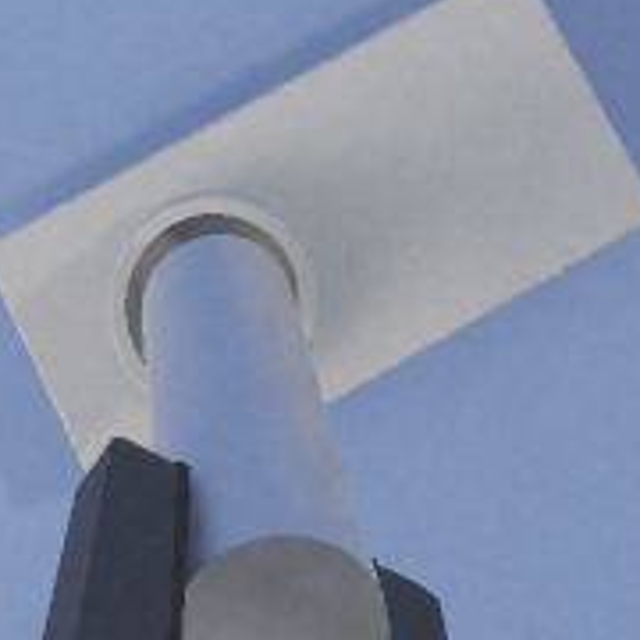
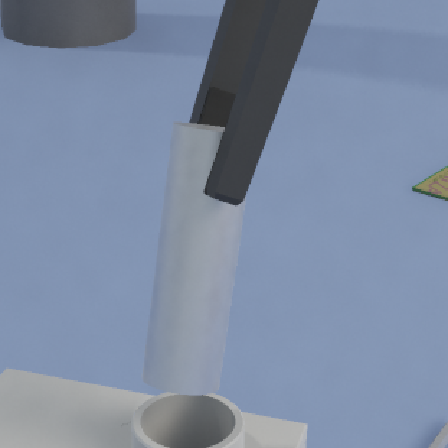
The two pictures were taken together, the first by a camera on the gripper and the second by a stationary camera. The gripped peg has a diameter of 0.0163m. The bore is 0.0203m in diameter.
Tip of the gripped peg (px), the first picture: (216, 306)
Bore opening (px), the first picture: (213, 304)
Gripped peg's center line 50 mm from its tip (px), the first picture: (274, 619)
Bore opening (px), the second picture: (187, 420)
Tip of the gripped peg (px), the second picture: (180, 382)
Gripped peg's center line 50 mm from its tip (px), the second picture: (212, 139)
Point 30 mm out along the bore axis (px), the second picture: (187, 297)
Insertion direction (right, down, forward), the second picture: [-0.01, 0.86, 0.52]
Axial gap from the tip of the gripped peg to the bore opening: 10 mm
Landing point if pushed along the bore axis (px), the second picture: (180, 421)
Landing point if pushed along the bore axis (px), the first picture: (219, 291)
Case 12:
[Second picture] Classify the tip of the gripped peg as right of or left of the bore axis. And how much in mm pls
Left, 2 mm
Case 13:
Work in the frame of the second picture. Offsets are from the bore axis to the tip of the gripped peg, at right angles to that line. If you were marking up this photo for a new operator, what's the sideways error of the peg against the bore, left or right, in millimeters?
Left, 2 mm
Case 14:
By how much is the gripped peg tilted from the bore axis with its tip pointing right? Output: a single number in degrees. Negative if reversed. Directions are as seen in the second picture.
-8
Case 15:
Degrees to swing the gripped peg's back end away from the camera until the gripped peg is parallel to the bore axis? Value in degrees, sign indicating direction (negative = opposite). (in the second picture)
-16
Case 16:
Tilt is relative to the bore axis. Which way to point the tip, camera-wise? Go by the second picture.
Away from the camera.
